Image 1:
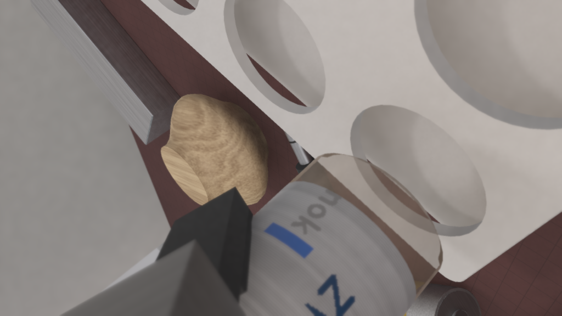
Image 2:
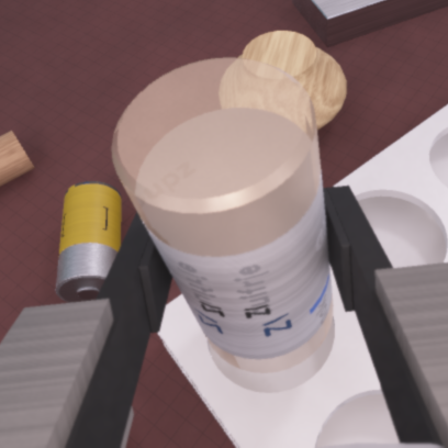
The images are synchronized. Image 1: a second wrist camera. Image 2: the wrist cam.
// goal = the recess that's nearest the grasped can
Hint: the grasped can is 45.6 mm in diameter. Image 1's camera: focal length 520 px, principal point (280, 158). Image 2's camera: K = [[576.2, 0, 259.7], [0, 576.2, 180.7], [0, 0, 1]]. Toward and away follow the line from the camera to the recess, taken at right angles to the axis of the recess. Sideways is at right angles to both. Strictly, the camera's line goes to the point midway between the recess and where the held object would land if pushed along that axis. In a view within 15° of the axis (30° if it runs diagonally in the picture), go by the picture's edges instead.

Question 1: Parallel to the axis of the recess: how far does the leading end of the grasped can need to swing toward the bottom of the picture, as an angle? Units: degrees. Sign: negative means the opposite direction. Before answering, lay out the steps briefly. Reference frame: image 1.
Leading end at (374, 213)
30 mm back along its center line: (305, 288)
If it were straight, that would be at (301, 284)
The difference has a component of 5.3 px toward the bottom of the picture
At about 3.96 px/mm, that's 5.3 / 3.96 = 1.3 mm
Its tail end leans asin(1.3 / 30) = 2° that way, so its leading end points toward the top of the picture
So: 2
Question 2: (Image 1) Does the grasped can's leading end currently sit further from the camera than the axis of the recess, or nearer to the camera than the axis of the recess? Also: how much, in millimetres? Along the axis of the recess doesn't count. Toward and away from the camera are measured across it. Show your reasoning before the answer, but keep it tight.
Image 1: leading end at (374, 213), recess at (412, 173)
Image 2: leading end at (267, 309), recess at (270, 327)
Let g be the gap along the axis, d the offset away from image 1's camera, and s the offset downward in image 1
s ≈ 0.7 mm
In image 1 it looks 15.2 mm out along the axis: 0.82 g + 0.58 d = 15.2
In image 2 it looks 6.1 mm out along the axis: 0.41 g + 0.84 d - 0.35 s = 6.1
Solving: g = 20.2 mm, d = -2.3 mm
So: 2.3 mm nearer
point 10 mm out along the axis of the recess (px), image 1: (391, 192)
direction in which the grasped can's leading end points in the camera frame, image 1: [0.67, -0.60, 0.43]
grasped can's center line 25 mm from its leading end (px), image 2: (257, 275)
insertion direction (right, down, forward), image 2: [0.09, 0.62, 0.78]
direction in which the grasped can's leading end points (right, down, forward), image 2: [0.14, 0.61, 0.78]
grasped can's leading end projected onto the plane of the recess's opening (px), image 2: (272, 333)
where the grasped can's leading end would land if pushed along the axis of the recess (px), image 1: (417, 171)
